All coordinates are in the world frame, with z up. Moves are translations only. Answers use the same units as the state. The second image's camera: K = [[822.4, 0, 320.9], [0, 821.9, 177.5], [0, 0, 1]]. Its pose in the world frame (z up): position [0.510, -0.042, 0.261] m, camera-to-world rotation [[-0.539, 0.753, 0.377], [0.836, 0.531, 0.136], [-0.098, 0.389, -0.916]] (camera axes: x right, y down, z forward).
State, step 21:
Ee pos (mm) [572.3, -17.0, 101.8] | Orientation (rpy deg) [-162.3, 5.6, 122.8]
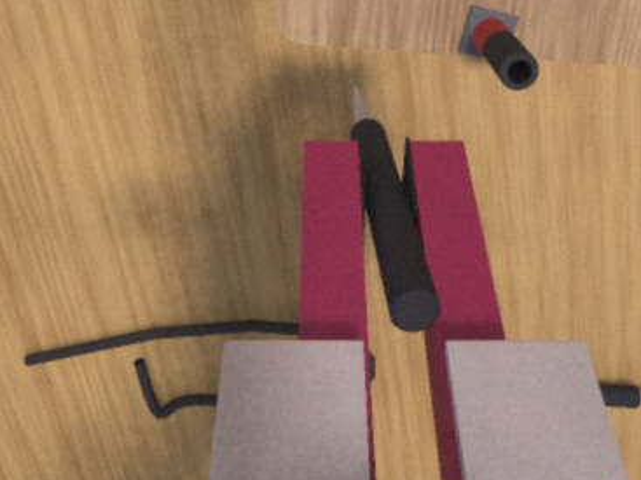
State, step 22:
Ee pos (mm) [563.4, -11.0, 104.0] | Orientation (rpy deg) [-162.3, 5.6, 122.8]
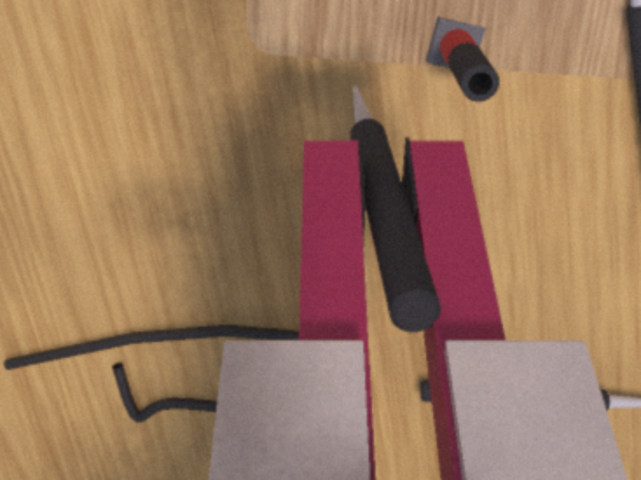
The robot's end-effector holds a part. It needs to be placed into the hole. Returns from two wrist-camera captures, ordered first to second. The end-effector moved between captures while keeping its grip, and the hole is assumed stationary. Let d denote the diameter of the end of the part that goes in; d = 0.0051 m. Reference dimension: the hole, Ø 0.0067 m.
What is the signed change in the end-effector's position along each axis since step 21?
[-8.9, 6.0, 2.2]

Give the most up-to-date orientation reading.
[-162.3, 5.6, 122.8]

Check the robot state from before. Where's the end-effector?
[563.4, -11.0, 104.0]
